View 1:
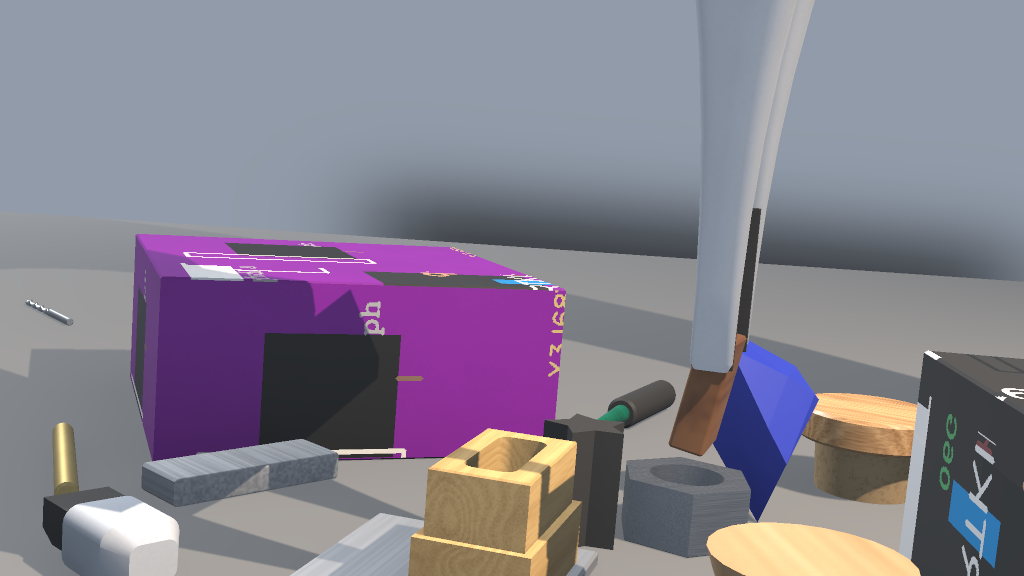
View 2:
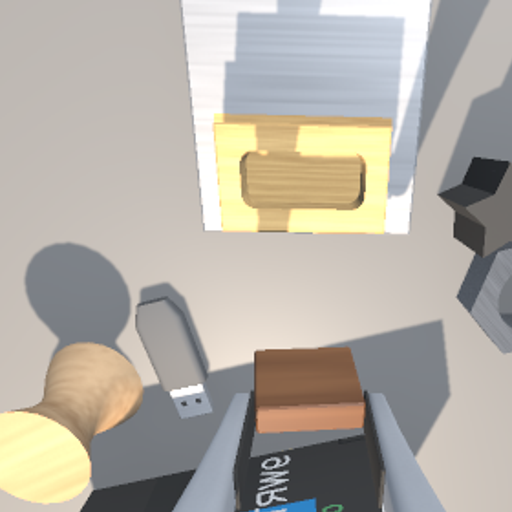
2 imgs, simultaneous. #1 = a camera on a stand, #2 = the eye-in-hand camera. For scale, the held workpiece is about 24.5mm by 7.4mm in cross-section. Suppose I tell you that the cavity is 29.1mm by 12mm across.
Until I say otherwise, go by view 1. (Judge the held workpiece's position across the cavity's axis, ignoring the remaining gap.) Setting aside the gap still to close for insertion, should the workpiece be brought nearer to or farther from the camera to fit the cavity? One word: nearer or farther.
farther
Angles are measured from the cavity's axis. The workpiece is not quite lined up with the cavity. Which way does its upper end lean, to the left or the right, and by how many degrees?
To the right, 11°
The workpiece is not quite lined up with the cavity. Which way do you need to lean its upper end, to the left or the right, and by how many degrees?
To the left, 11°
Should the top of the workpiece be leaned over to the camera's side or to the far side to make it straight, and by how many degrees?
To the camera's side, 3 degrees.
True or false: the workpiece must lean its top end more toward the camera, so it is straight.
True
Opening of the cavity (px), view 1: (507,453)
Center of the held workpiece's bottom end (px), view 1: (692,443)
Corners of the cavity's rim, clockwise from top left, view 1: (460,465), (501,435), (550,443), (513,473)
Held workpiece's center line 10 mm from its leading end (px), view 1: (705,398)
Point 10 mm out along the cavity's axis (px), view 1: (510,409)
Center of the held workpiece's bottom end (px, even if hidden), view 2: (302,359)
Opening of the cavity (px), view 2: (303,181)
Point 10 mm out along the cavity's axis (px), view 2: (302,184)
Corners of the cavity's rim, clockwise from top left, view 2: (238,150), (367,152), (364,210), (242,208)
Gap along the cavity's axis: 8.7 mm
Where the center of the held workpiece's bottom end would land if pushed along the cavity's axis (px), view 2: (303,347)
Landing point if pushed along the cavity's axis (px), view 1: (688,482)
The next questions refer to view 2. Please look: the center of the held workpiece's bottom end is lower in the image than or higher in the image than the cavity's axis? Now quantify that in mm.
40.8 mm lower
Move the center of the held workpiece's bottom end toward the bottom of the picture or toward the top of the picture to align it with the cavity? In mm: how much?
40.8 mm up
